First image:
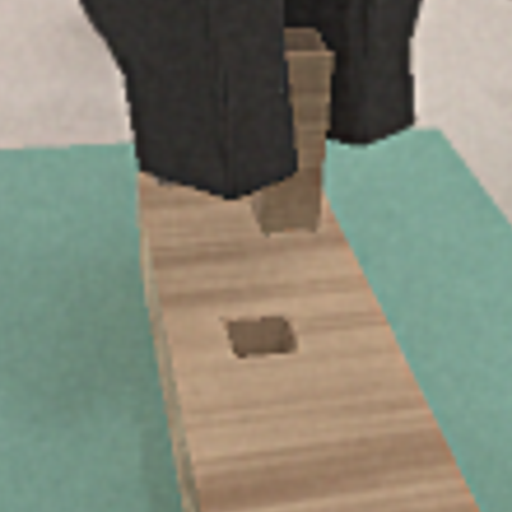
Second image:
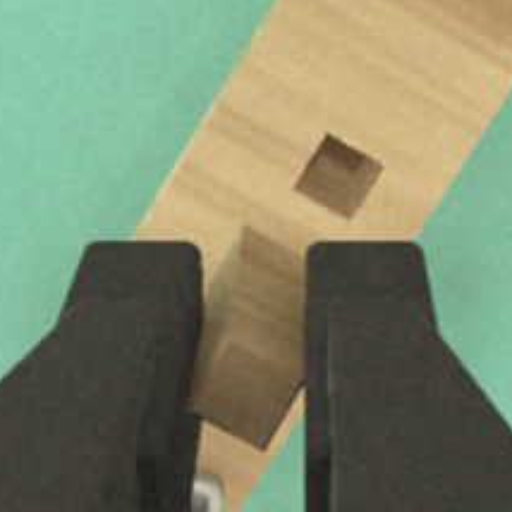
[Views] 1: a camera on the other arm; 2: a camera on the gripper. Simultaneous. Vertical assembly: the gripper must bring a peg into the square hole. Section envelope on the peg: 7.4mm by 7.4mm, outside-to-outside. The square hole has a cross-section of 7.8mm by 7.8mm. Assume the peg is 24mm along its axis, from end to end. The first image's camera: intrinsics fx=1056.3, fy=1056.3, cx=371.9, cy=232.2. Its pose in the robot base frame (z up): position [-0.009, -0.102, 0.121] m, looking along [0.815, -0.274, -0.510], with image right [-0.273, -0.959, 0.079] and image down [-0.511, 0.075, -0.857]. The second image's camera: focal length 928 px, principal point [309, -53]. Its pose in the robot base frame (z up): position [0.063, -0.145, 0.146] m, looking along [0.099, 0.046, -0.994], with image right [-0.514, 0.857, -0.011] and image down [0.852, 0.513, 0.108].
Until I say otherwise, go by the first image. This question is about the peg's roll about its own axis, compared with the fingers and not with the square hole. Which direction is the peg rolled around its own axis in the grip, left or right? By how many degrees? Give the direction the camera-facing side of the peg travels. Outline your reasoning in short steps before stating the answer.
Across its tip, its midline runs from [258, 220] to [307, 215]
Square in the fingers, that would run from [264, 226] to [301, 209]
So it's rolled about 30° left
=> 30 degrees left

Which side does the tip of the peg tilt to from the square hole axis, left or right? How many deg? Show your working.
Tip at [283, 217]
20 mm back along its center line: [291, 73]
If it were straight, that would be at [289, 69]
The difference has a component of 2.2 px right
At about 8.65 px/mm, that's 2.2 / 8.65 = 0.3 mm
Its rear end leans asin(0.3 / 20) = 1° that way, so its tip points left
=> 1 degree left

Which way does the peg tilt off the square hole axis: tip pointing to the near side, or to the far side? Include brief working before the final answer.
Tip at [283, 217]
20 mm back along its center line: [291, 73]
If it were straight, that would be at [289, 69]
The difference has a component of 3.8 px to the near side
At about 3.32 px/mm, that's 3.8 / 3.32 = 1.1 mm
Its rear end leans asin(1.1 / 20) = 3° that way, so its tip points to the far side
=> far side

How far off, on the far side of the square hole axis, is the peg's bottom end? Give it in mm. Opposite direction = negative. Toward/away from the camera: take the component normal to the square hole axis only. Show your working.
The first image: tip at [283, 217], square hole at [260, 334]
The second image: tip at [257, 269], square hole at [338, 178]
Let g be the gap along the axis, d the offset away from the first image's camera, and s the offset to the right in the first image
s ≈ 2.2 mm
In the first image it looks 14.6 mm out along the axis: 0.8 g + 0.59 d - 0.01 s = 14.6
In the second image it looks -9.0 mm across the axis (right is positive): -0.73 d - 0.69 s = -9.0
Solving: g = 10.7 mm, d = 10.2 mm
=> +10.2
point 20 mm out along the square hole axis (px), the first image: [265, 191]
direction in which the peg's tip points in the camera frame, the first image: [-0.09, 0.83, 0.56]
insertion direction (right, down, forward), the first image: [-0.08, 0.86, 0.51]
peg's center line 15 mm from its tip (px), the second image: [251, 338]
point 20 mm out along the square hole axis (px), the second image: [343, 254]
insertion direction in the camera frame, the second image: [0.01, -0.11, 0.99]
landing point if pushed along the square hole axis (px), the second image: [263, 227]
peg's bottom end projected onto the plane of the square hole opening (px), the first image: [280, 288]

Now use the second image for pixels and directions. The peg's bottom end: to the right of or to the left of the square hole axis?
left
